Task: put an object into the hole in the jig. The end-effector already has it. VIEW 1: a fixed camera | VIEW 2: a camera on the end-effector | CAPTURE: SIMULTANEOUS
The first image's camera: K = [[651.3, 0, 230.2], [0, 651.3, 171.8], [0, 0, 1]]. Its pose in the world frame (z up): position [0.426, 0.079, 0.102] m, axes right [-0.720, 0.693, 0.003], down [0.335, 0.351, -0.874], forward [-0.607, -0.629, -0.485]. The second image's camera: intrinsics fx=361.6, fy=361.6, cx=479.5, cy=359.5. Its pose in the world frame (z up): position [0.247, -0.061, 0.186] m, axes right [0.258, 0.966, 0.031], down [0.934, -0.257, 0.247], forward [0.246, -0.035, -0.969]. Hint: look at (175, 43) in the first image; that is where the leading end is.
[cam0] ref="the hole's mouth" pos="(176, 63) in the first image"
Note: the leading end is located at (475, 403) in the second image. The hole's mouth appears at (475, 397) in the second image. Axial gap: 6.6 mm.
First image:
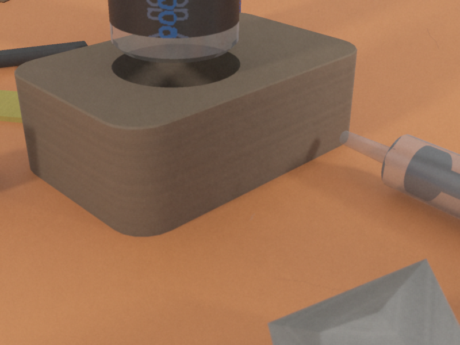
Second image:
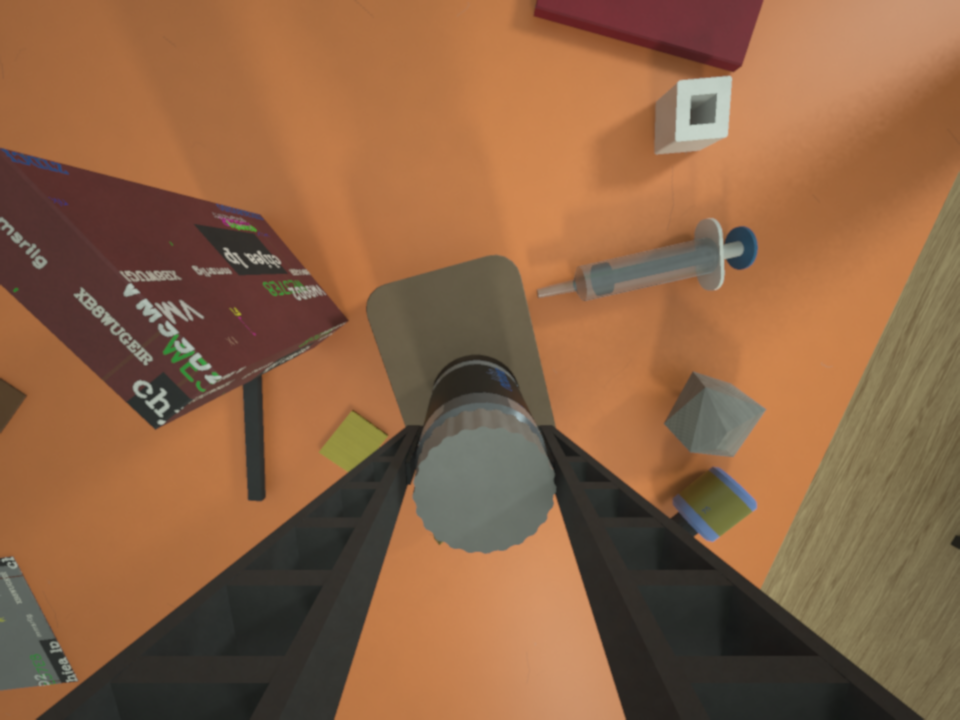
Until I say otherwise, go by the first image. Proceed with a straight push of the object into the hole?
Yes. It's lined up and straight, so slide it straight in.
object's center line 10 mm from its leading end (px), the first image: (174, 11)
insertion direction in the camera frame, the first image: [0.00, 0.87, 0.49]
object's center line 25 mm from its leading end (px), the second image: (478, 427)
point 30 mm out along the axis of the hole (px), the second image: (477, 426)
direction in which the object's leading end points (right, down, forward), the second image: [-0.05, -0.24, 0.97]
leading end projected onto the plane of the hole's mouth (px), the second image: (475, 397)
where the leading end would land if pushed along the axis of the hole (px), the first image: (176, 63)
